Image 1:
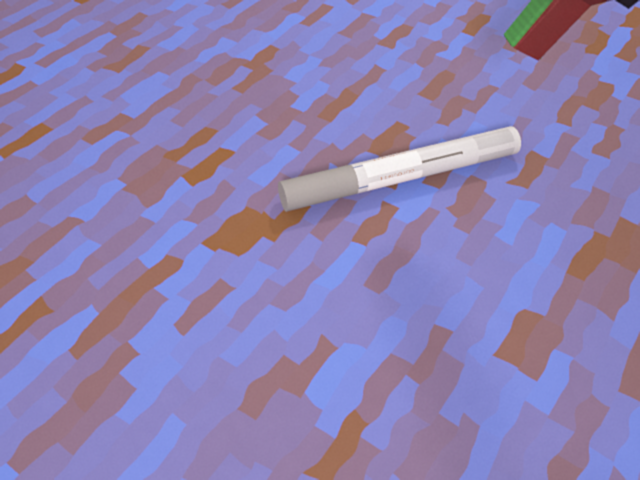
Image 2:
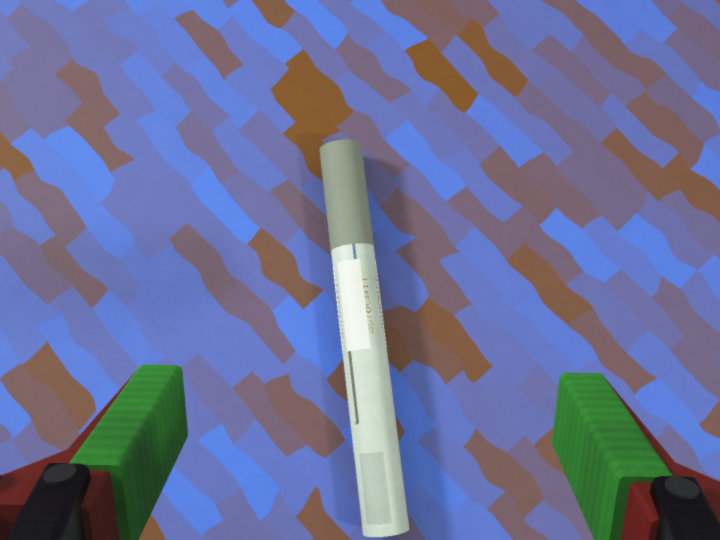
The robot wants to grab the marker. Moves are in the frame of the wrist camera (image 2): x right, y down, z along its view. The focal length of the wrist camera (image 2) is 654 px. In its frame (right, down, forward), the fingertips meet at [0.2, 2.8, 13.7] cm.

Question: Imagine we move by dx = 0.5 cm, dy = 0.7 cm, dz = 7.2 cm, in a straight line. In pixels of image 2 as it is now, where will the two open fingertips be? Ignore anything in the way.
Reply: [261, 378] and [502, 383]

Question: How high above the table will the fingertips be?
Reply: 3.3 cm

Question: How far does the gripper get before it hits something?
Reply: All the way

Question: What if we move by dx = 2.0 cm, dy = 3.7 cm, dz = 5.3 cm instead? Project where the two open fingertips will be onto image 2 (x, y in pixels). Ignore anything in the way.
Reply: [301, 493] and [567, 499]

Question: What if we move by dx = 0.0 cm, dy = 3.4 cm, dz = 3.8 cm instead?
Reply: [223, 501] and [512, 508]

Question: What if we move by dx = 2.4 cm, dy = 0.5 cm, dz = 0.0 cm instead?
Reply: [299, 427] and [669, 434]

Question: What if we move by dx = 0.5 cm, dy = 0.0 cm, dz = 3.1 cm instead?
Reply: [239, 377] and [539, 383]

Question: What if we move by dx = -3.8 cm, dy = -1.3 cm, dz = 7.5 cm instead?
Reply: [131, 313] and [369, 318]

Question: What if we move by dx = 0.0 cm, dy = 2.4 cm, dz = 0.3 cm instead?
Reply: [189, 510] and [550, 518]

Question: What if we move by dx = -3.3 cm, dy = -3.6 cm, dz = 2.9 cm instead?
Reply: [85, 237] and [388, 241]
